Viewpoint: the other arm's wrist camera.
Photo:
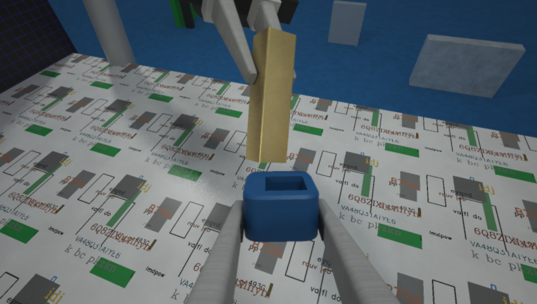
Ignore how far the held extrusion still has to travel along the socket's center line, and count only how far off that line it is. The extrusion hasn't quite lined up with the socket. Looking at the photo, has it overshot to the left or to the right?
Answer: It has overshot to the left.

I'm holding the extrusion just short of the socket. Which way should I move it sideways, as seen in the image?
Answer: Right.

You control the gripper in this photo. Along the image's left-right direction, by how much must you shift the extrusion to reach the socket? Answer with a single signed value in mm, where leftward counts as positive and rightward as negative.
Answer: -11.0 mm

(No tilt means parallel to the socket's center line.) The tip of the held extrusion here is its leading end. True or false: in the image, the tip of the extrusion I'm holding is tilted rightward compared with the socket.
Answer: False

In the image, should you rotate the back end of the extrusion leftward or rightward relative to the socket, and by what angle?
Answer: Leftward, 5°

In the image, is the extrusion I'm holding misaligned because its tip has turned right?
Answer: No

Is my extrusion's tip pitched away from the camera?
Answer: No.

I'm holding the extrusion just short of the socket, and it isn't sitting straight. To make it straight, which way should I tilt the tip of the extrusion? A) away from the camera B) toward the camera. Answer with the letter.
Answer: A

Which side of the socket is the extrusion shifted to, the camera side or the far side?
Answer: The far side, 32.4 mm.

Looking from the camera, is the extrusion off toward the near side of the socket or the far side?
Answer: Far side
